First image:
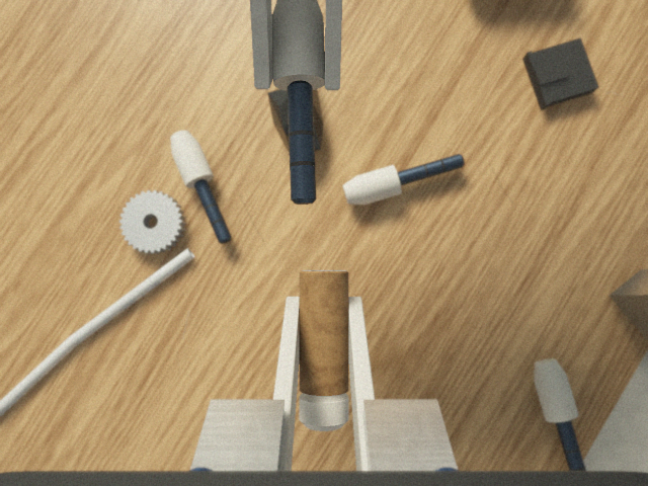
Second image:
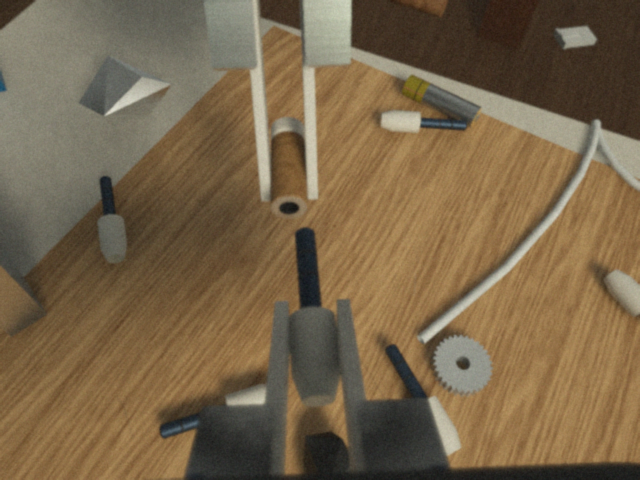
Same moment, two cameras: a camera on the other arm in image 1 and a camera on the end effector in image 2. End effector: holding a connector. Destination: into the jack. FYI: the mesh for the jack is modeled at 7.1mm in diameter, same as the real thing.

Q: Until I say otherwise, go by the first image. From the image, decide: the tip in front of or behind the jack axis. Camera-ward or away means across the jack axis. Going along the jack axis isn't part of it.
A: In front
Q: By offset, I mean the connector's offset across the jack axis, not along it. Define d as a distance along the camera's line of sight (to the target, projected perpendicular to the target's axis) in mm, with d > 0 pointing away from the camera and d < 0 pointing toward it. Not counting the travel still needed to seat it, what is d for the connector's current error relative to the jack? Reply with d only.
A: -8.9
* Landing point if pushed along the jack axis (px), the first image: (303, 271)
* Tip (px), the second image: (304, 231)
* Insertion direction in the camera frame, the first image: [0.00, 1.00, -0.03]
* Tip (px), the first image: (303, 203)
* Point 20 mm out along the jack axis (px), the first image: (323, 195)
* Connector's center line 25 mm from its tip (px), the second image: (310, 302)
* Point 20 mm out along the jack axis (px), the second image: (290, 256)
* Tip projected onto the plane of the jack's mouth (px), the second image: (303, 190)
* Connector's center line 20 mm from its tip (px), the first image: (301, 123)
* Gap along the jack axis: 16.8 mm
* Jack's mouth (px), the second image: (289, 207)
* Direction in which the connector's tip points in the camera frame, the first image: [0.03, 1.00, -0.03]
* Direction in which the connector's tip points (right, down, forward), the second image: [-0.08, -0.81, 0.58]
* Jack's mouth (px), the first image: (323, 270)
